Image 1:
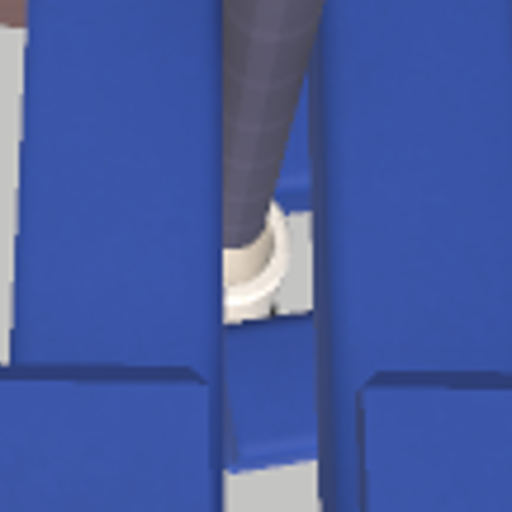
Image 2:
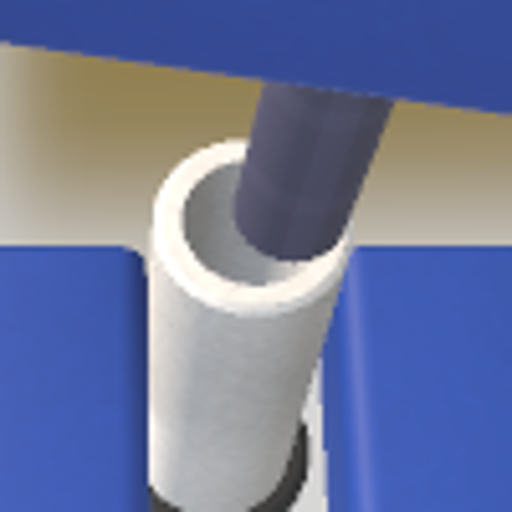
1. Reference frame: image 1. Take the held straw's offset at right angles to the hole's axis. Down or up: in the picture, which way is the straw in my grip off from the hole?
up

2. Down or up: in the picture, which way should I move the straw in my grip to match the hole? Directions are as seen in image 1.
down

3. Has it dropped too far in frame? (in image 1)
No

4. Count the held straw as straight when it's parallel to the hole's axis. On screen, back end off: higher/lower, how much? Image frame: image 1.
Higher, 3°

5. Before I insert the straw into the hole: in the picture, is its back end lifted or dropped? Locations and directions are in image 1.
Lifted

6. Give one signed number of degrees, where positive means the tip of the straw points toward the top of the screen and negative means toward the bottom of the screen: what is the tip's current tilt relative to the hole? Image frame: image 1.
-3
